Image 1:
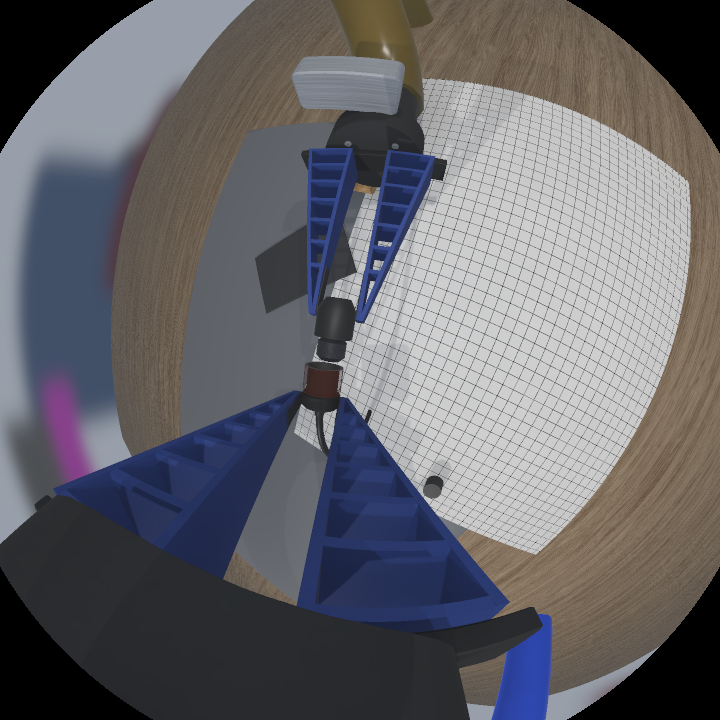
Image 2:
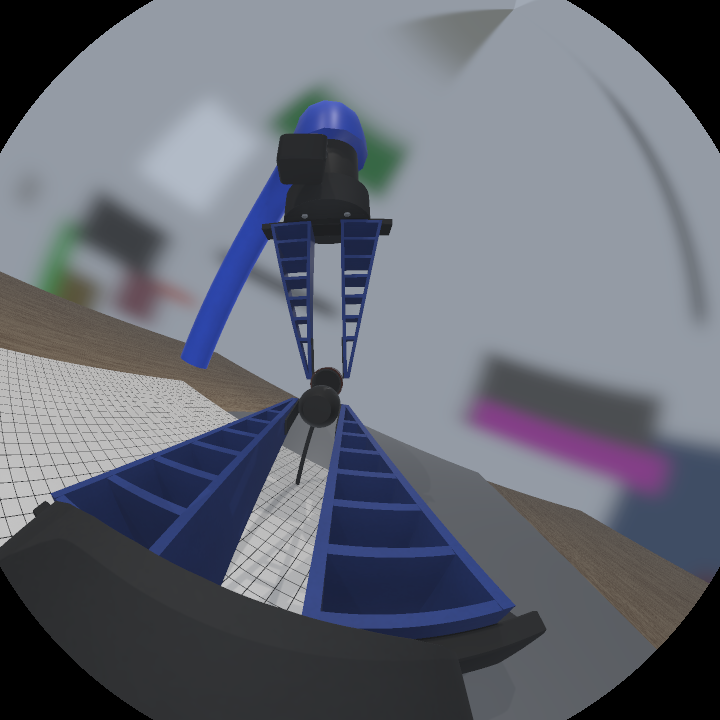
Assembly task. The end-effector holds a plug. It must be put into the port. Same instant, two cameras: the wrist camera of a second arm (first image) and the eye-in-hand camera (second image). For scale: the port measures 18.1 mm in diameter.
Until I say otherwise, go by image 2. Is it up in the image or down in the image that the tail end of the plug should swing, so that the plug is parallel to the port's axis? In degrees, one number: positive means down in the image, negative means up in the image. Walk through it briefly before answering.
Tip at [324, 400]
30 mm back along its center line: [318, 407]
If it were straight, that would be at [319, 408]
The difference has a component of 1.0 px up in the image
At about 1.76 px/mm, that's 1.0 / 1.76 = 0.6 mm
Its tail end leans asin(0.6 / 30) = 1° that way, so its tip points down in the image
=> 1
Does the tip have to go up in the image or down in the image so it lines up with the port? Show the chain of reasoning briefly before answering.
Tip at [324, 400], port at [326, 383]
Gap along the axis ≈ 1.8 mm
Pushed straight in, it lands at [324, 400]
Its miss has a component of 16.8 px down in the image
Scale that way ≈ 1.47 px/mm
Offset = 16.8 / 1.47 = 11.4 mm
=> up
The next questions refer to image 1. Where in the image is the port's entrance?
[324, 366]
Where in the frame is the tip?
[329, 359]
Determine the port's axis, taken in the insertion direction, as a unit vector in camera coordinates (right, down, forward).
[-0.14, 0.98, 0.17]
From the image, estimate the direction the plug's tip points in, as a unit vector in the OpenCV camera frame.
[-0.16, 0.97, 0.19]
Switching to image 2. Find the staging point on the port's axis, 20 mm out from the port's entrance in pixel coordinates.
[324, 386]
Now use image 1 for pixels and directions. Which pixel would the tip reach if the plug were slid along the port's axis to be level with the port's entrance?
[329, 362]
